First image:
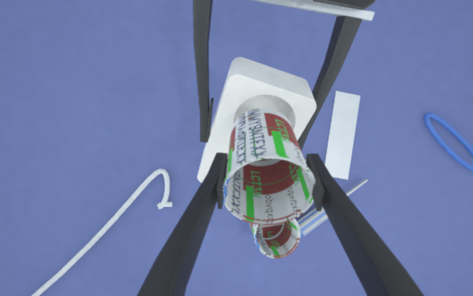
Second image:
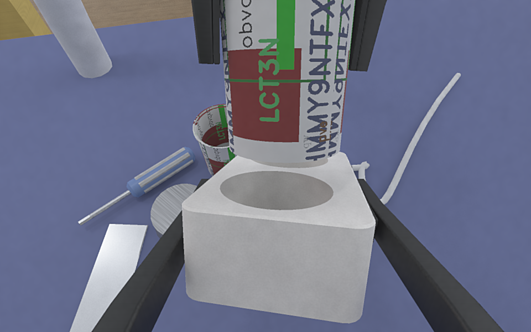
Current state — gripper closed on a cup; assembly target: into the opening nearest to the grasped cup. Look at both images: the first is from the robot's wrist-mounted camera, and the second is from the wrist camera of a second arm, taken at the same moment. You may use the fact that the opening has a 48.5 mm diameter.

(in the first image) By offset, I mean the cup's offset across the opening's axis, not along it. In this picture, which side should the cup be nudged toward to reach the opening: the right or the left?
It should be nudged toward the right.

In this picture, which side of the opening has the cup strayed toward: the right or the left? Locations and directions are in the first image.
It has strayed toward the left.

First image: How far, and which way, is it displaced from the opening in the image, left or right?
2.6 mm left

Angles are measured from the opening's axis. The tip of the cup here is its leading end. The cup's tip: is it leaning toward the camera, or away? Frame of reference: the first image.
away

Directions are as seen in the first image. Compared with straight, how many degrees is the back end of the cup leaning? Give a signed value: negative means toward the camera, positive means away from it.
-3°

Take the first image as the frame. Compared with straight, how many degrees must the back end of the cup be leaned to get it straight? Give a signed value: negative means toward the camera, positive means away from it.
+3°

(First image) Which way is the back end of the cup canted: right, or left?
It's canted right.

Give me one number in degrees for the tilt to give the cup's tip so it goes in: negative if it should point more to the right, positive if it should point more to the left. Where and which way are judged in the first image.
-3°

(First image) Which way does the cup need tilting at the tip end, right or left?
Right
